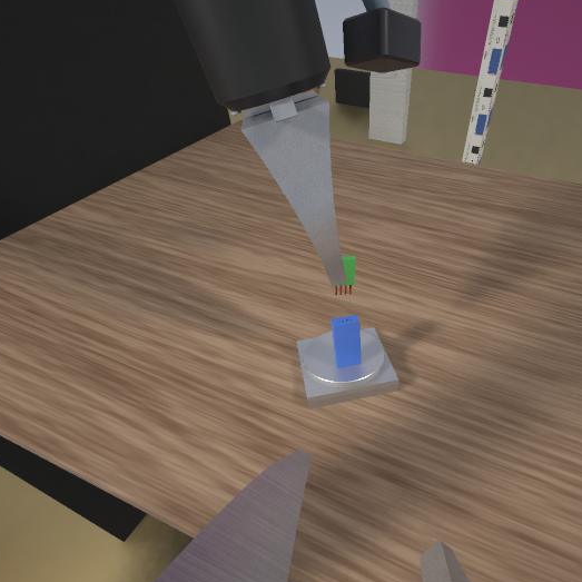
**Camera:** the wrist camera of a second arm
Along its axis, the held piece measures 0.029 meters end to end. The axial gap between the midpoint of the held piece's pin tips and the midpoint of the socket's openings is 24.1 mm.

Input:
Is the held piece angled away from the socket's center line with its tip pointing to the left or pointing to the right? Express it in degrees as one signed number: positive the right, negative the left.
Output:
-5
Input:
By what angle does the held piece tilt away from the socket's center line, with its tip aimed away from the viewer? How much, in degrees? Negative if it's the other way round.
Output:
1
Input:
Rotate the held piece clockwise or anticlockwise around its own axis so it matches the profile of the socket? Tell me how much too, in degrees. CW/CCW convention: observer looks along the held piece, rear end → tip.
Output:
Unclear from this view: somewhere between 19 deg clockwise and 11 deg anticlockwise. I'd look again from closer, or from another side.
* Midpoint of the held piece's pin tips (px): [343, 294]
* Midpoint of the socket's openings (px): [345, 320]
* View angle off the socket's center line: 55 deg
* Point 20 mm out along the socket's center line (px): [343, 298]
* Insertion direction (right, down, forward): [0.02, 0.77, 0.64]
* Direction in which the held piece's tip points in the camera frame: [-0.07, 0.76, 0.65]
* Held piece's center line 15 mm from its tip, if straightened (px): [341, 276]
